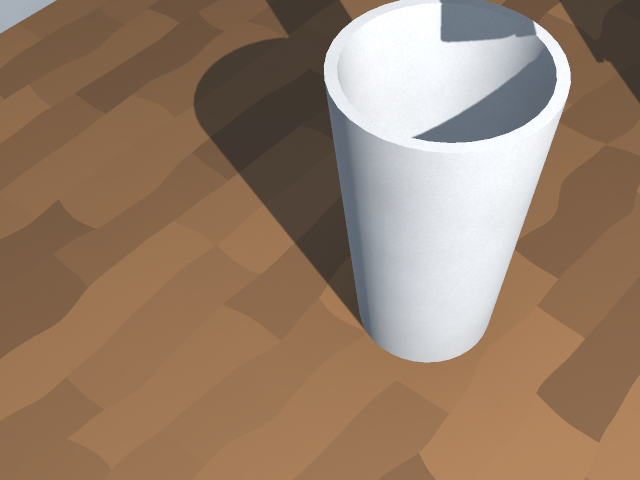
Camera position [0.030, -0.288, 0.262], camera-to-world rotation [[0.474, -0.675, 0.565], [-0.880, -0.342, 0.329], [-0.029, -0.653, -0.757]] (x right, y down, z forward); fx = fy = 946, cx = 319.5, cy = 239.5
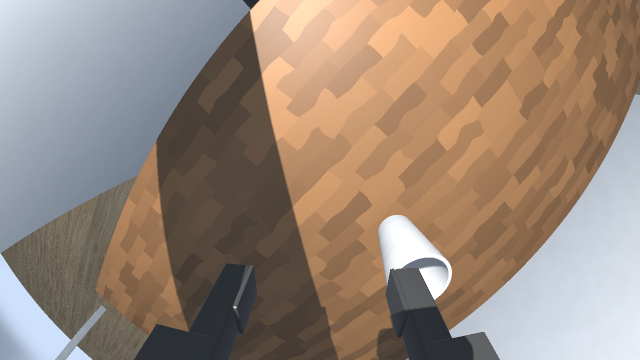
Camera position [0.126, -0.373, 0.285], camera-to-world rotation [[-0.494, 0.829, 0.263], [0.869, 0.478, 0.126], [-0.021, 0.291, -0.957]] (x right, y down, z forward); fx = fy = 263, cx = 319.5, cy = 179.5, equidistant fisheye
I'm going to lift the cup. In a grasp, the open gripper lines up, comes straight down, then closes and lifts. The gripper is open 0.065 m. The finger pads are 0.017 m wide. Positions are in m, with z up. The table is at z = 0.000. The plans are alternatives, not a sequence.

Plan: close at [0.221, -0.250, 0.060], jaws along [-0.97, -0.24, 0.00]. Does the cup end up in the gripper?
No.

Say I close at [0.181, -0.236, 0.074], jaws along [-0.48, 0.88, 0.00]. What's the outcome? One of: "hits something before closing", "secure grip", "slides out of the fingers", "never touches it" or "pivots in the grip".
slides out of the fingers
